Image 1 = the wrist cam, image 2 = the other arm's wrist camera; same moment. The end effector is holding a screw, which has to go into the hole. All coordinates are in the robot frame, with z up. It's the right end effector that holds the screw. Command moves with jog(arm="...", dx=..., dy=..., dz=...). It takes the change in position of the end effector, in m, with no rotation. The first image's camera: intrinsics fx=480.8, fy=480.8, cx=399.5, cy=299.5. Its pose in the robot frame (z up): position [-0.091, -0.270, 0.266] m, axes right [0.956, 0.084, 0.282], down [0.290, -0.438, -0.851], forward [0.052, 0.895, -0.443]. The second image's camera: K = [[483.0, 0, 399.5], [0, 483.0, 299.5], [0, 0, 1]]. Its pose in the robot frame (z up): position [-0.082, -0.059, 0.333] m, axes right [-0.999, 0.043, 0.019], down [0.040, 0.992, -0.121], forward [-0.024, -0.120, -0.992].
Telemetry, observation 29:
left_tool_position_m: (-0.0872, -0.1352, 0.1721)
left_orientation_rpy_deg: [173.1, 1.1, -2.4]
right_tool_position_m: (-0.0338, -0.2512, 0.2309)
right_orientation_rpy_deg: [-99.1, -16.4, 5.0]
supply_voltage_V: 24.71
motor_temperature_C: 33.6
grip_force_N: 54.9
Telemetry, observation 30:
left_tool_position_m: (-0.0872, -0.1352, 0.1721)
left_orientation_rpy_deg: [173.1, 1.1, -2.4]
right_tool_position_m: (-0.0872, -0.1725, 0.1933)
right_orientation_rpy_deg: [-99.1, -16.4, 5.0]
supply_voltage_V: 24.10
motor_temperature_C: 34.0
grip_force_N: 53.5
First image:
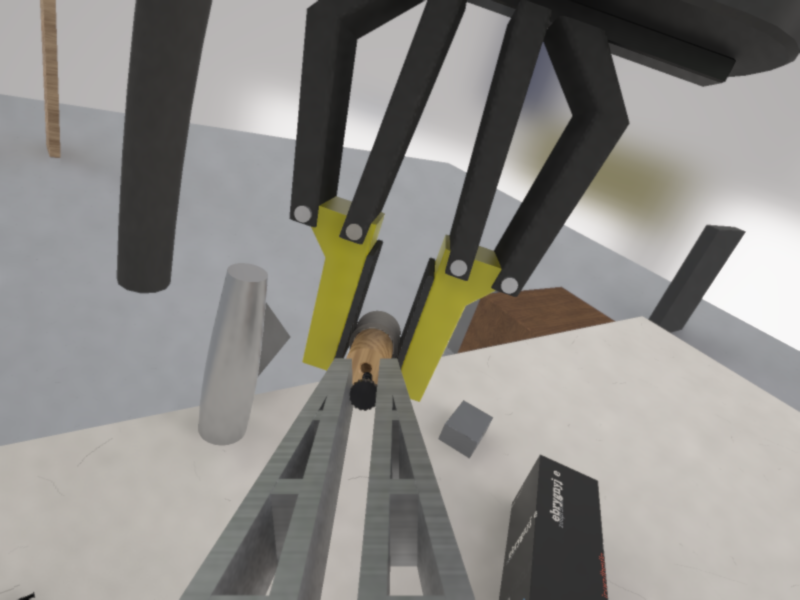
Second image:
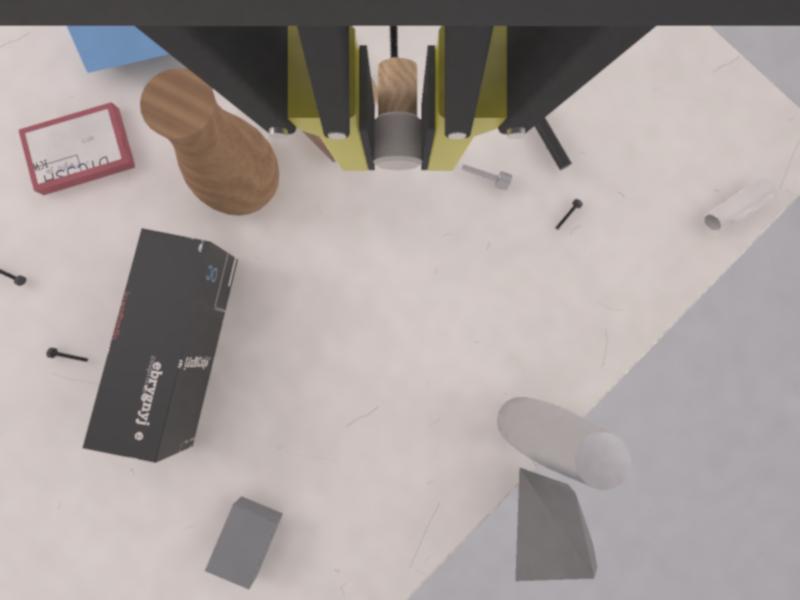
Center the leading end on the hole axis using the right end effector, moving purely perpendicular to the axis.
jog(arm="right", dx=-0.0012, dy=0.0001, dz=0.0006)
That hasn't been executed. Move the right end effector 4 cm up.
jog(arm="right", dx=0.0000, dy=0.0000, dz=0.0400)
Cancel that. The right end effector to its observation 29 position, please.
jog(arm="right", dx=0.0534, dy=-0.0787, dz=0.0376)
